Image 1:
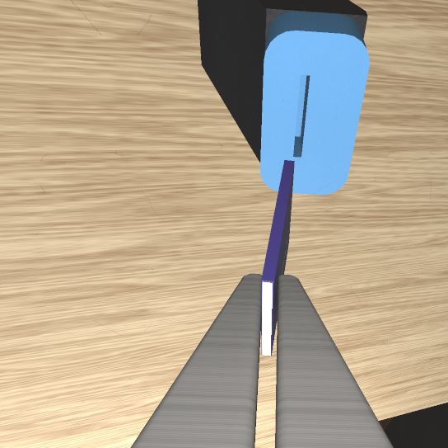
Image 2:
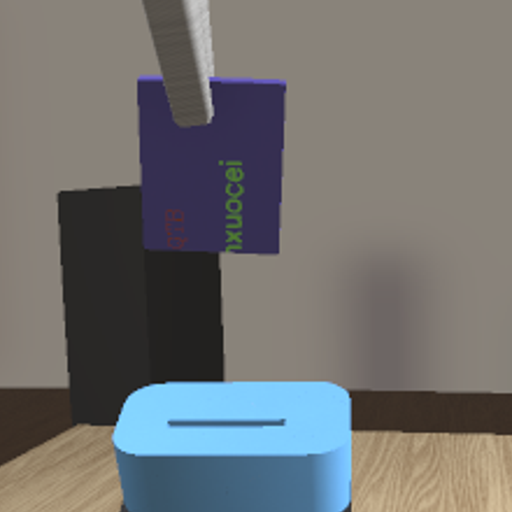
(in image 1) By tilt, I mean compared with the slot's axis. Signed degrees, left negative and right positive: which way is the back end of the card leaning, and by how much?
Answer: -6.7°
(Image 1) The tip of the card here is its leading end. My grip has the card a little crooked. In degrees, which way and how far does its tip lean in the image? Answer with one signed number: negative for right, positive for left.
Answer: -6.7°
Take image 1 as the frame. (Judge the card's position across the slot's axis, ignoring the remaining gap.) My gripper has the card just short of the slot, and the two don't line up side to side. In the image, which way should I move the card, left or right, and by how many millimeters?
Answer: Right, 4.0 mm
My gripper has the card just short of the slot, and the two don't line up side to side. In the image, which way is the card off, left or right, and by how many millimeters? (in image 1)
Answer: Left, 4.0 mm
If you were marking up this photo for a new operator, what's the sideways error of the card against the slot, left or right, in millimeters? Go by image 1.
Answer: Left, 4.0 mm
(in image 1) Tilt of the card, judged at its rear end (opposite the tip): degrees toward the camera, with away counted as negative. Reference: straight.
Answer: -5.3°
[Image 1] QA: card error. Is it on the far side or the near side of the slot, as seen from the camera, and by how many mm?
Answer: Far side, 0.7 mm
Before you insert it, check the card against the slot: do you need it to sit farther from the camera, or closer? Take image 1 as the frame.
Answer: Closer
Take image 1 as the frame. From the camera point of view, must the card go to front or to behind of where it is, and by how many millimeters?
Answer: To front, 0.7 mm
